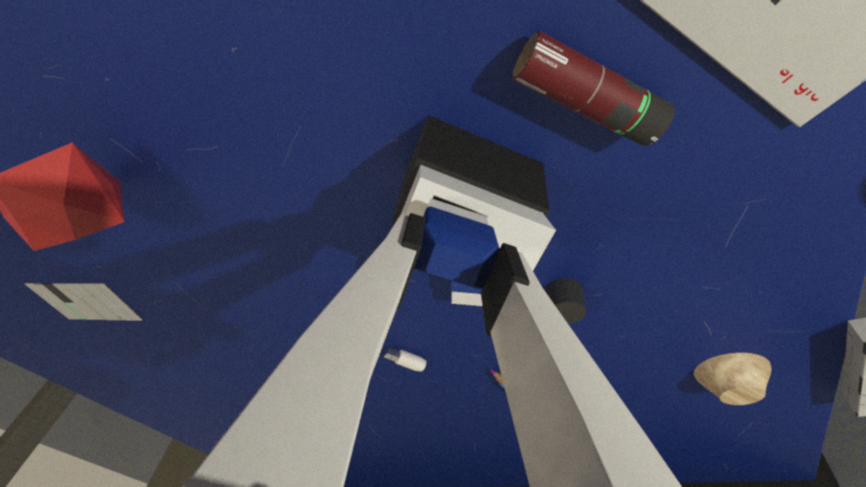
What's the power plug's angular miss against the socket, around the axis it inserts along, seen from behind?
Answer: 4 degrees counterclockwise

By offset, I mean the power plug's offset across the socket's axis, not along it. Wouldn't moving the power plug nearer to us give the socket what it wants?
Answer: No

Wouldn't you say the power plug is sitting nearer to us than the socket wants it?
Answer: Yes

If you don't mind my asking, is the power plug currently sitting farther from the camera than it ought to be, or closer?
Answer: closer

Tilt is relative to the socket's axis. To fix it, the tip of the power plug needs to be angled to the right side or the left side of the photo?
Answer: It needs to be angled to the left side.

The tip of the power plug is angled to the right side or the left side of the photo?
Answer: It is angled to the right side.

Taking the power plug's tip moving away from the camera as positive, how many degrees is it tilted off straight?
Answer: 2°

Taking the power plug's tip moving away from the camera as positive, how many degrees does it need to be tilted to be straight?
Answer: -2°

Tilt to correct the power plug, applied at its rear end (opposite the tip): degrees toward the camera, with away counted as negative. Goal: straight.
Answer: -2°

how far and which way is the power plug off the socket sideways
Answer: 0.6 mm left

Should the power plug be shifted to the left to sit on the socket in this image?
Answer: No

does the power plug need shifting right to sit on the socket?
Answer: yes
